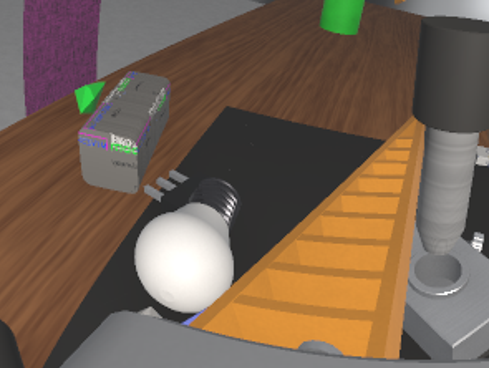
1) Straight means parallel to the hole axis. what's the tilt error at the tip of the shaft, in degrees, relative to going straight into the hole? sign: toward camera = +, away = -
+10°

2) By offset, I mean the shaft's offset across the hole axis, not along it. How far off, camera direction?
3 mm too far from the camera.

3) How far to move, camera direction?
3 mm toward the camera.

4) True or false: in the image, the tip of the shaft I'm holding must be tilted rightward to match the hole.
True

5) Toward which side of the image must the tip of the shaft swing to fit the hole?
Right
